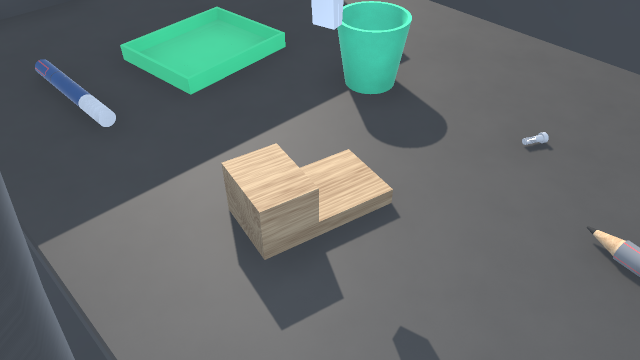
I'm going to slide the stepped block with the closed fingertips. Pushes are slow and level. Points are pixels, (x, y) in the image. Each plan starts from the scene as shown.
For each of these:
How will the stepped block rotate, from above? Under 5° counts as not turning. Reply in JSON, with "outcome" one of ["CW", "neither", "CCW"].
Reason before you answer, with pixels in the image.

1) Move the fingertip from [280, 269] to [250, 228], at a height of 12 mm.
Center of mass: [291, 196]
Looking along the push, its line passes 38 mm left of the center of mass.
Pushing on the left turns it clockwise.
Answer: {"outcome": "CW"}

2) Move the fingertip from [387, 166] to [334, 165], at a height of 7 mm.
Center of mass: [291, 196]
Looking along the push, its line passes 50 mm right of the center of mass.
Pushing on the right turns it counterclockwise.
Answer: {"outcome": "CCW"}

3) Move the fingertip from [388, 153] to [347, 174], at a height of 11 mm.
Center of mass: [291, 196]
The line of the push goes through the center of mass.
That leaves almost no lever to turn it.
Answer: {"outcome": "neither"}

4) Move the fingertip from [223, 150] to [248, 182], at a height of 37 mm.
Center of mass: [291, 196]
Looking along the push, its line passes 28 mm right of the center of mass.
Pushing on the right turns it counterclockwise.
Answer: {"outcome": "CCW"}

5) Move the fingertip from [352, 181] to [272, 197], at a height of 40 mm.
Center of mass: [291, 196]
Looking along the push, its line passes 21 mm left of the center of mass.
Pushing on the left turns it clockwise.
Answer: {"outcome": "CW"}

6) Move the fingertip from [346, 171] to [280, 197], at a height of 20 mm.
Center of mass: [291, 196]
Looking along the push, its line passes 1 mm right of the center of mass.
That leaves almost no lever to turn it.
Answer: {"outcome": "neither"}

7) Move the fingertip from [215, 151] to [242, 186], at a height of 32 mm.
Center of mass: [291, 196]
Looking along the push, its line passes 32 mm right of the center of mass.
Pushing on the right turns it counterclockwise.
Answer: {"outcome": "CCW"}

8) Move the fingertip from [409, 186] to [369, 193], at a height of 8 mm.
Center of mass: [291, 196]
Looking along the push, its line passes 1 mm left of the center of mass.
That leaves almost no lever to turn it.
Answer: {"outcome": "neither"}
